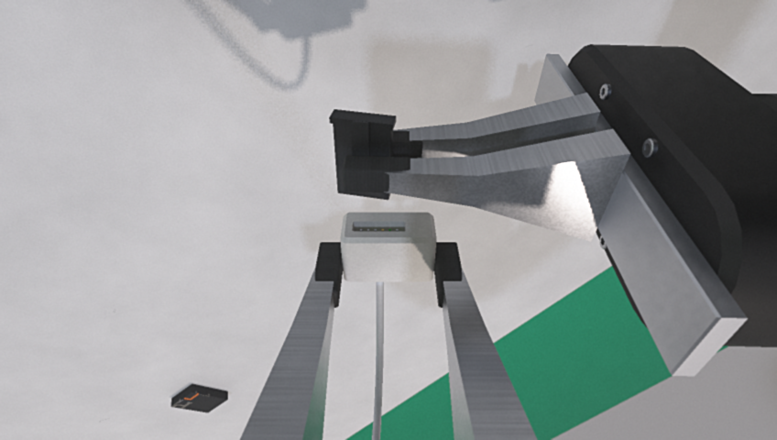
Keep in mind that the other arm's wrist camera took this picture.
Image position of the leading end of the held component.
(364, 192)

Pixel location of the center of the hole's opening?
(379, 226)

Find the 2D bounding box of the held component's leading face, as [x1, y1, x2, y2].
[337, 185, 391, 200]

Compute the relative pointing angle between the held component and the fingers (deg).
90°

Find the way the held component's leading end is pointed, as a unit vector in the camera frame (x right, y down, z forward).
[-0.02, 0.75, 0.66]

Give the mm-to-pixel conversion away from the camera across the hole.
1.8

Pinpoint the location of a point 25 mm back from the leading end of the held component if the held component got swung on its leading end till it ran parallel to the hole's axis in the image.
(361, 125)

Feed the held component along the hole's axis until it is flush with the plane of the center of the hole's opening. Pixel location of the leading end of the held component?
(365, 215)

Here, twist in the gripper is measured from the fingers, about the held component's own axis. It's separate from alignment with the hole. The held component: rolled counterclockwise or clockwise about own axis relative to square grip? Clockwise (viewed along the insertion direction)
Clockwise

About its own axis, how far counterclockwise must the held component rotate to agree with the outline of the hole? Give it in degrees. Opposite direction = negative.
+11

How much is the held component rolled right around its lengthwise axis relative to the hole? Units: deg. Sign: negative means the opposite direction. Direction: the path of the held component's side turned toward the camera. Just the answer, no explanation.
-11

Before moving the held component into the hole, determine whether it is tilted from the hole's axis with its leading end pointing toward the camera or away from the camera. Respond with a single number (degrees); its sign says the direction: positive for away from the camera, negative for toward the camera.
+4

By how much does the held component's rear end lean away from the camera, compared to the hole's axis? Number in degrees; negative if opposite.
-4

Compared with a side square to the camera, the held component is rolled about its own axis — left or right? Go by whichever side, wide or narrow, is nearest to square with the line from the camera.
Left

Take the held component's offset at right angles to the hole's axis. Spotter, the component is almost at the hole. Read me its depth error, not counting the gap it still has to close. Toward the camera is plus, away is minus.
-7 mm

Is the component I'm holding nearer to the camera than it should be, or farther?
It's farther than it should be.

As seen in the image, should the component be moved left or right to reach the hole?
Right

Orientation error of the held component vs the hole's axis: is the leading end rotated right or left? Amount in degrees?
Left, 1°

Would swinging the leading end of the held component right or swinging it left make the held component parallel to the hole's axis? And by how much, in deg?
Right, 1°
